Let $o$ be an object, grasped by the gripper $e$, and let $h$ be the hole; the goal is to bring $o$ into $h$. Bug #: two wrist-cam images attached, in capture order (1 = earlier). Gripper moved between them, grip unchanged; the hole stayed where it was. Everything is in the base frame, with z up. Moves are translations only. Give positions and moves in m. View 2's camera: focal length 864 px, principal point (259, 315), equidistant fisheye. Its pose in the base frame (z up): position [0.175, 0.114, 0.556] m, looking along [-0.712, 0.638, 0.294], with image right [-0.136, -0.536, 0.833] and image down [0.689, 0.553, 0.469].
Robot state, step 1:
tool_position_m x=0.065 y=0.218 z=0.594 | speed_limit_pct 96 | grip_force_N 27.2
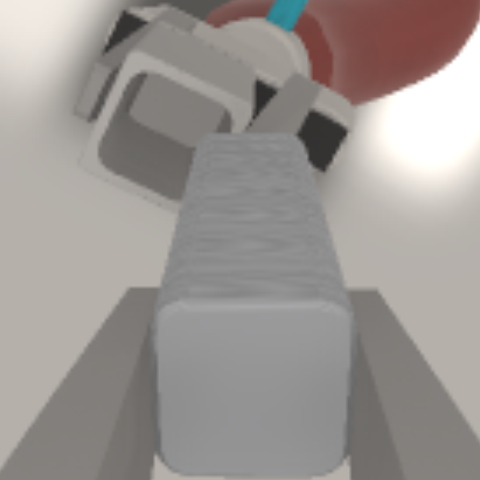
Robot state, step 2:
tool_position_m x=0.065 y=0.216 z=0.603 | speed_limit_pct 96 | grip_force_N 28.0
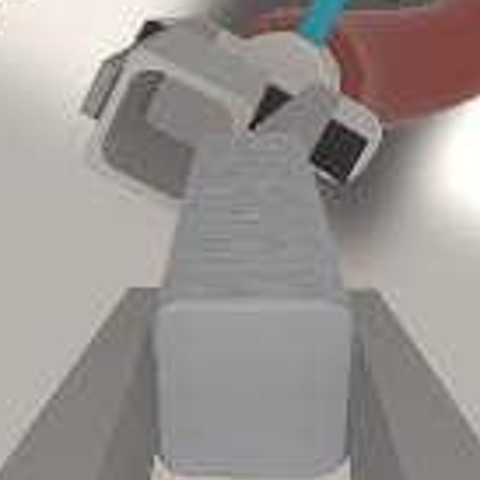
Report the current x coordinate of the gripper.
0.065

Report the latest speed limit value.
96%

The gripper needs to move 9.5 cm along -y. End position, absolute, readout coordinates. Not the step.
x=0.065 y=0.121 z=0.603
